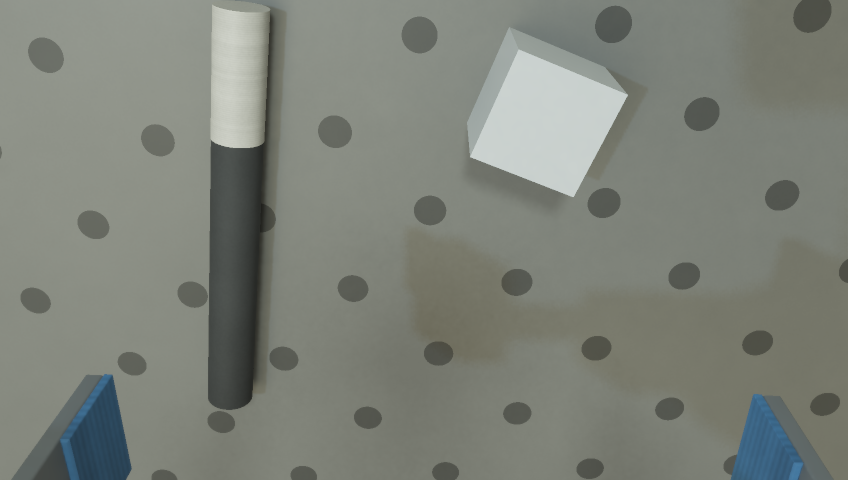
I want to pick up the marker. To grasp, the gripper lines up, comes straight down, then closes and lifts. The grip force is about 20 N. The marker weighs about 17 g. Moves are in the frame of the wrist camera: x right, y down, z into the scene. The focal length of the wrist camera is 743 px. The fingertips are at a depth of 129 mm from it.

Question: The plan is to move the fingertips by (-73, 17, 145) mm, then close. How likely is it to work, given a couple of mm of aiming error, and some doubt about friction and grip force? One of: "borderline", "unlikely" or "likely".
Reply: likely
